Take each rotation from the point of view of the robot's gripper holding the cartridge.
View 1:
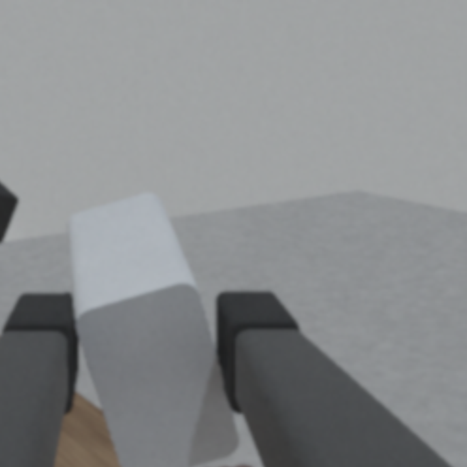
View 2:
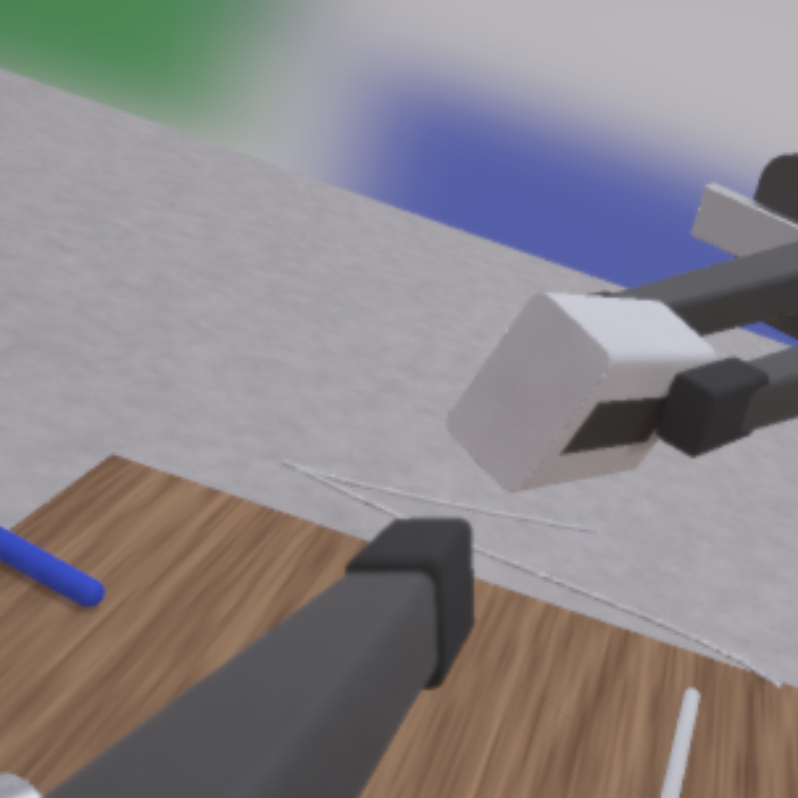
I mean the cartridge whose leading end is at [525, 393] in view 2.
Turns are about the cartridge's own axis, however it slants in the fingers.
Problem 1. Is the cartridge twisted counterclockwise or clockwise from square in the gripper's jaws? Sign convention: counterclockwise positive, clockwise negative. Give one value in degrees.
15
